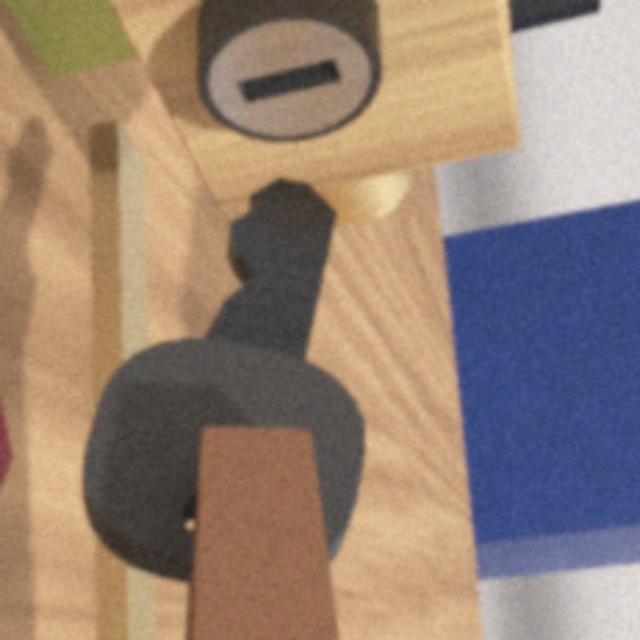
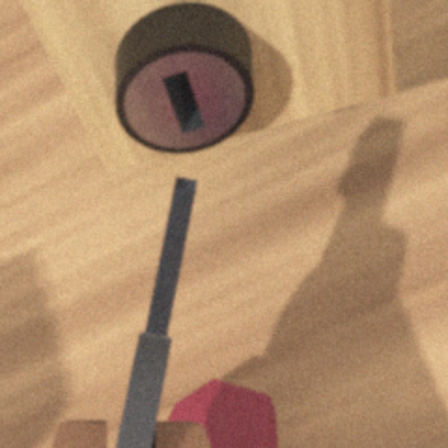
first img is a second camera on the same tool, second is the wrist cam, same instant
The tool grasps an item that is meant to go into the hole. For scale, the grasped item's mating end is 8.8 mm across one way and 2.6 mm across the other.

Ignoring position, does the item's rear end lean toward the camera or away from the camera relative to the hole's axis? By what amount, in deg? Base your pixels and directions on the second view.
away, 11°
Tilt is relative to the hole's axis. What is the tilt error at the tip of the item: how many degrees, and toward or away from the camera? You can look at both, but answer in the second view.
11° toward the camera
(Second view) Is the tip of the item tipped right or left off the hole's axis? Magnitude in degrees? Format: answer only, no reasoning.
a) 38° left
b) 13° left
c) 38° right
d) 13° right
d
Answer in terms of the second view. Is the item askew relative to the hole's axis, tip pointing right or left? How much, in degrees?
right, 13°
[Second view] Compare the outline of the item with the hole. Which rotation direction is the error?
Clockwise
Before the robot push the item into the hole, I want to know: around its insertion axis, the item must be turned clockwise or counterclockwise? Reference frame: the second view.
Counterclockwise
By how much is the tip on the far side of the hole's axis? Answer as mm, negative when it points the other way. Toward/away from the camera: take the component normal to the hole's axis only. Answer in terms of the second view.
0
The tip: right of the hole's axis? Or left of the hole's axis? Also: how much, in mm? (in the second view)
0 mm
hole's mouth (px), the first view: (289, 81)
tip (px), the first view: (291, 191)
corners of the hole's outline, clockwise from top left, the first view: (235, 81), (335, 57), (342, 80), (245, 103)
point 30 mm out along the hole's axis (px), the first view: (296, 368)
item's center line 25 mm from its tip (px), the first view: (238, 405)
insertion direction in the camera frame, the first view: [0.01, -0.94, 0.34]
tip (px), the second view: (185, 184)
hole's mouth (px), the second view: (184, 103)
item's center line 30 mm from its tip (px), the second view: (137, 426)
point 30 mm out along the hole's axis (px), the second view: (192, 312)
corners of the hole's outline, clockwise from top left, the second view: (161, 77), (186, 70), (205, 126), (182, 133)
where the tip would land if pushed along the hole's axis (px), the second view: (182, 103)
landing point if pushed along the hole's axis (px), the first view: (288, 79)
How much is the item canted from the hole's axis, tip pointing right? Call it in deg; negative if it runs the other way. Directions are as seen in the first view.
11
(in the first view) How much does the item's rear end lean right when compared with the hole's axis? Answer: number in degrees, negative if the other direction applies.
-11
